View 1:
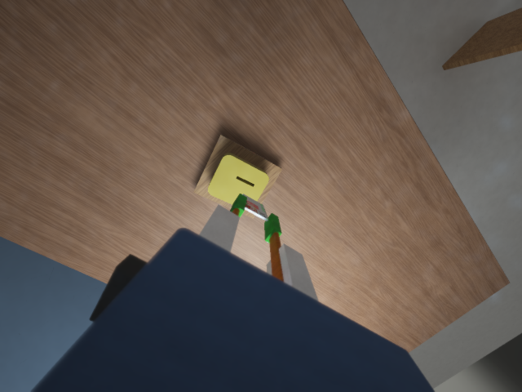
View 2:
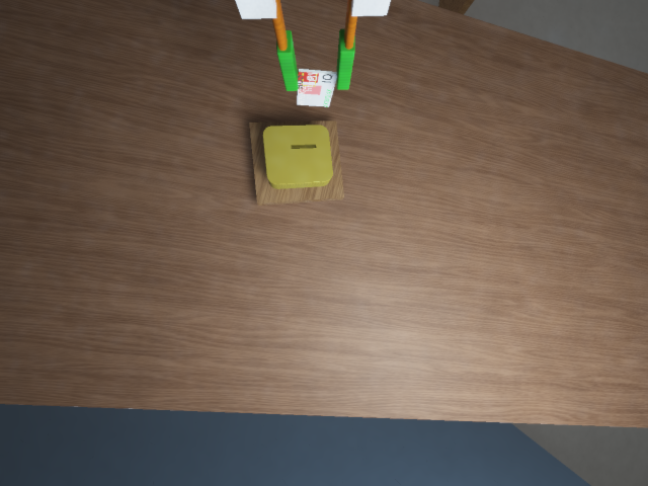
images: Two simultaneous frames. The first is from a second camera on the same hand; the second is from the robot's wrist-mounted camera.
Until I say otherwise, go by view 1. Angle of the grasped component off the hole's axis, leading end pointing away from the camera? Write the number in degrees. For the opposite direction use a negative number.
0
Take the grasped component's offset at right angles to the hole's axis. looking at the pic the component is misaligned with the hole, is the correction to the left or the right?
to the left
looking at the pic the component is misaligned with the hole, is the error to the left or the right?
to the right
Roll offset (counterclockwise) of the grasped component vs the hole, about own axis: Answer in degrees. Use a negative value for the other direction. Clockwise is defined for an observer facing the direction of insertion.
-4
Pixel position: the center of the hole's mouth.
(245, 181)
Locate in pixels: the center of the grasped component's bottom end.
(252, 200)
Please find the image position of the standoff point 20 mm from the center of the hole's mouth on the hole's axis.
(246, 186)
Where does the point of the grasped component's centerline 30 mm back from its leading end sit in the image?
(256, 213)
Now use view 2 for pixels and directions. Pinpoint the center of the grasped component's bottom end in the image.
(313, 104)
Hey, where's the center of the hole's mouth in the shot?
(303, 146)
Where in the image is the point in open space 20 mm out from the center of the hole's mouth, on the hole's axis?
(304, 137)
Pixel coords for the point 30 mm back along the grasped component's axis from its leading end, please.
(317, 74)
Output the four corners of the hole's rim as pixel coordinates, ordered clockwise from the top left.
(290, 145), (315, 144), (316, 147), (291, 148)
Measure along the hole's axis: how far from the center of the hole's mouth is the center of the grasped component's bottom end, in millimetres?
66 mm
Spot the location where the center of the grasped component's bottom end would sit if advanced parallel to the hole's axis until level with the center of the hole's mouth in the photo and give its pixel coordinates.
(306, 144)
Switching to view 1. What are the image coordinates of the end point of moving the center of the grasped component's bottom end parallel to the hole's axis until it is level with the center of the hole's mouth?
(248, 181)
